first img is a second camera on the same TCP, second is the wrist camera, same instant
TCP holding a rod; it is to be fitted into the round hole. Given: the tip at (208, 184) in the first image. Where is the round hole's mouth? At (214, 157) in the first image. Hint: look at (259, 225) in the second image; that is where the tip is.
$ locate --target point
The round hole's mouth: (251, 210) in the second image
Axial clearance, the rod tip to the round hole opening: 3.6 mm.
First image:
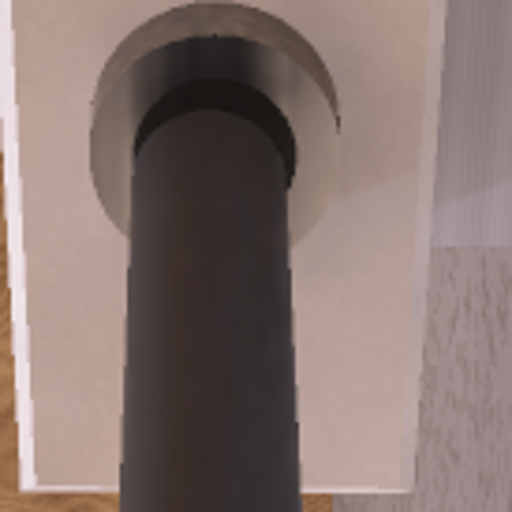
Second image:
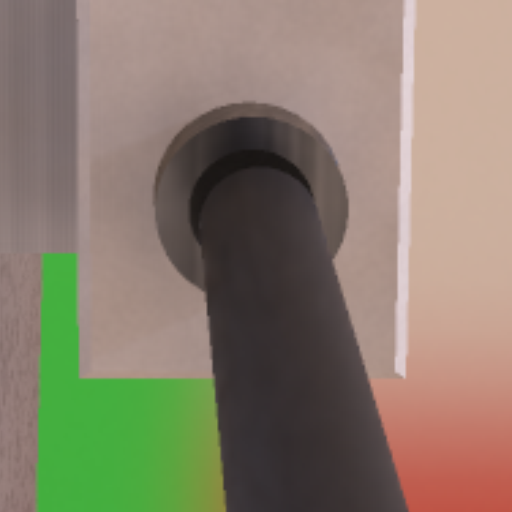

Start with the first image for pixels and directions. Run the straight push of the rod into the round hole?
Yes. It's lined up and straight, so guide it straight in.
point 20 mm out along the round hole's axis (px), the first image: (213, 325)
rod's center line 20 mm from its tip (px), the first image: (209, 357)
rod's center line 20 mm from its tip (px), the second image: (276, 314)
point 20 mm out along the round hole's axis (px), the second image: (270, 295)
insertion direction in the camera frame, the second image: [0.00, -0.16, 0.99]
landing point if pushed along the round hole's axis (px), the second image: (256, 211)
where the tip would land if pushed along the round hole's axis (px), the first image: (209, 156)
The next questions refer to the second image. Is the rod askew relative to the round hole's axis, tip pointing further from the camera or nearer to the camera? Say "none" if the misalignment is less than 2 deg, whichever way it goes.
none
